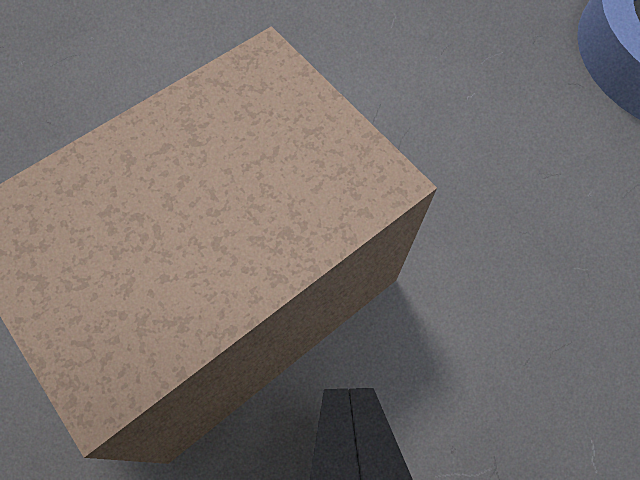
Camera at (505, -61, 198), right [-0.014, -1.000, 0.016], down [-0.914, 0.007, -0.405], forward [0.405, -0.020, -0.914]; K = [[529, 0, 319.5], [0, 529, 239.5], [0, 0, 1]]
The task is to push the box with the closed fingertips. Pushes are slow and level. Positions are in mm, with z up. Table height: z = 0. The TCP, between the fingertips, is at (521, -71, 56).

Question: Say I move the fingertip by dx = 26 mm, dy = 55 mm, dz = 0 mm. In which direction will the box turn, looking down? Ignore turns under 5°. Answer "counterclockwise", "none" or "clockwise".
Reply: clockwise

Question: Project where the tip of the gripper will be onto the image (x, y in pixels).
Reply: (145, 308)

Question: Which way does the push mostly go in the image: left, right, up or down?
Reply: left
